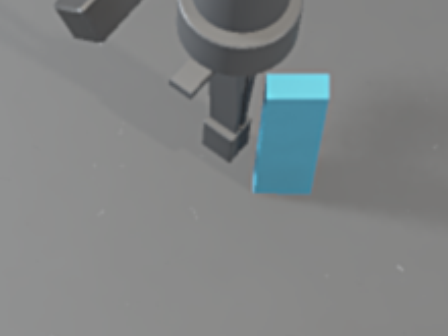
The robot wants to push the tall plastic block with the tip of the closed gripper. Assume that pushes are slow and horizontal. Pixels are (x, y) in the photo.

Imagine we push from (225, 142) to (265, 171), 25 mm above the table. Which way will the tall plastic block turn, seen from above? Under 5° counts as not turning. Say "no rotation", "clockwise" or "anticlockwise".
anticlockwise
